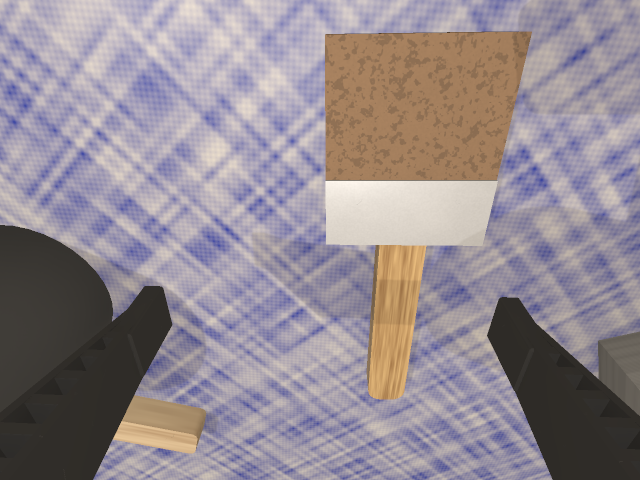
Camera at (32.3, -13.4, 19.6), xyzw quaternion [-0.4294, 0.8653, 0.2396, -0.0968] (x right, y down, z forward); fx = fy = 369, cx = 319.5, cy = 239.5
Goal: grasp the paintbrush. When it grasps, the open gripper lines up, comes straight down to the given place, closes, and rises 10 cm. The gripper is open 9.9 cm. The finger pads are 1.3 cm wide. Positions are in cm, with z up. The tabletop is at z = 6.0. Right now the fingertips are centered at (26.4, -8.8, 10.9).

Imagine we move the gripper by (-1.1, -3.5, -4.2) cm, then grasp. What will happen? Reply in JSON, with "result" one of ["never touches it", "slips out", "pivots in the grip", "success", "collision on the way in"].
{"result": "success"}
